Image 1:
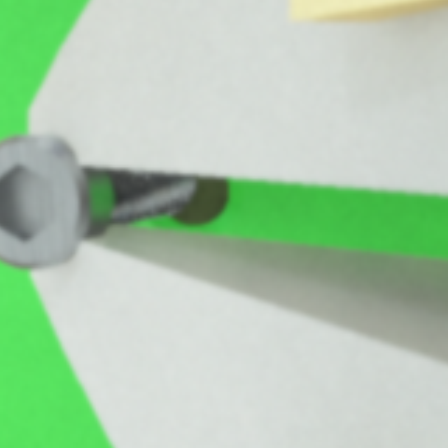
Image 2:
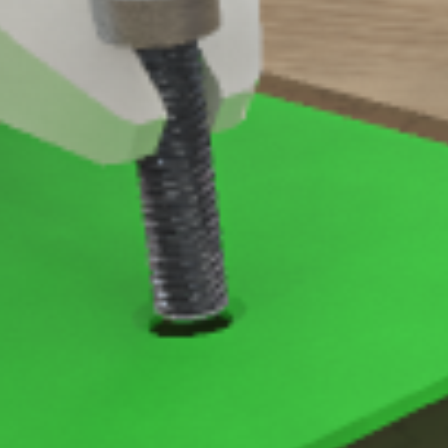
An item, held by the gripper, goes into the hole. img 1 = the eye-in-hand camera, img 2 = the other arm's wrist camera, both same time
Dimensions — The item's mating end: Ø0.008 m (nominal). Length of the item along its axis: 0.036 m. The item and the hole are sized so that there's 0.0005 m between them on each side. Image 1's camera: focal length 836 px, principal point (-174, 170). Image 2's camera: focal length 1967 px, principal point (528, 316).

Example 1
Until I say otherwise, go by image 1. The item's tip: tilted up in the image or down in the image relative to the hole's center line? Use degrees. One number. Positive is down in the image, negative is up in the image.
3

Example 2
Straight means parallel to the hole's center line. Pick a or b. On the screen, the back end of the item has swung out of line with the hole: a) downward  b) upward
b

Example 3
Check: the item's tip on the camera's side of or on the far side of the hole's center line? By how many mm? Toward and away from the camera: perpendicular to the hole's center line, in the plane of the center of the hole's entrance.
far side, 2 mm

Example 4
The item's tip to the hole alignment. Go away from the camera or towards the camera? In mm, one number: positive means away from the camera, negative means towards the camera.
-2

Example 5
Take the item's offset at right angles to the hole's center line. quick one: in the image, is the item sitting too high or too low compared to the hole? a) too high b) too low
a

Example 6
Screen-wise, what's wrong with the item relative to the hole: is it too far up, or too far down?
It's too far up on the screen.

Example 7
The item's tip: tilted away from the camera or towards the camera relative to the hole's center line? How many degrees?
towards, 1°

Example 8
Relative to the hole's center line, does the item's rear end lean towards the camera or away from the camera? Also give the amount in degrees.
away, 1°
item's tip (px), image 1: (162, 183)
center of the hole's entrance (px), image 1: (188, 191)
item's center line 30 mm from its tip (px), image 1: (49, 198)
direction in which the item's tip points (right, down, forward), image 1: [0.66, -0.04, 0.75]
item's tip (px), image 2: (191, 306)
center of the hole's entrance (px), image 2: (189, 313)
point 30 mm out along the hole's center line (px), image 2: (159, 35)
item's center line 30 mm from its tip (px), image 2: (158, 28)
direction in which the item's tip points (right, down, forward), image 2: [0.03, 0.89, 0.45]
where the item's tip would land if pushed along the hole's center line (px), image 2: (193, 323)
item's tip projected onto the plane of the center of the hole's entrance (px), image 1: (167, 181)

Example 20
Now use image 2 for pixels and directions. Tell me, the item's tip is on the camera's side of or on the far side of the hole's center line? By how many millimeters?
camera's side, 3 mm
